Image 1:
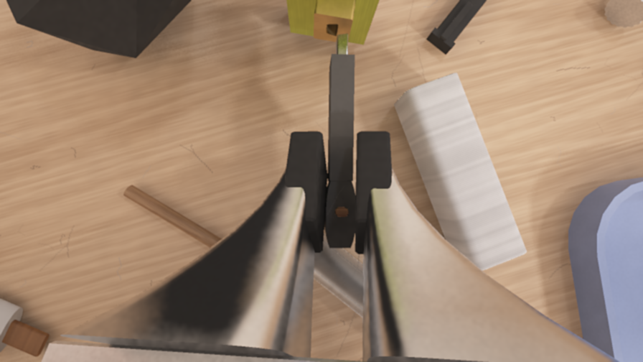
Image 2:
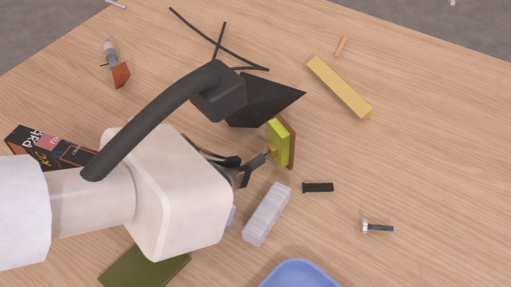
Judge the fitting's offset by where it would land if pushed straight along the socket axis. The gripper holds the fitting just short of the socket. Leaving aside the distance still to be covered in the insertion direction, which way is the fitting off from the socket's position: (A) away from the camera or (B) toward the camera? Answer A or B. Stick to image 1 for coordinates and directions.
B
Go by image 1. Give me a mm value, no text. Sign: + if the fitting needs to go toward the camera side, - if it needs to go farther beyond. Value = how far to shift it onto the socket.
-1.2
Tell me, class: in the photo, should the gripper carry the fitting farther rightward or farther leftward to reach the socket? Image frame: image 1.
It should carry it farther leftward.
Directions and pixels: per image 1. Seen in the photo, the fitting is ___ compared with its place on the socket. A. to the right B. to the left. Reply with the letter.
A
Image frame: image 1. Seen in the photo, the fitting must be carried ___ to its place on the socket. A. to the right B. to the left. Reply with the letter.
B
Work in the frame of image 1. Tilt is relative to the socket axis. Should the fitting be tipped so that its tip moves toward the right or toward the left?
Its tip should move toward the right.
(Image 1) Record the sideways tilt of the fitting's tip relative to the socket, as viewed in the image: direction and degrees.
Left, 8°
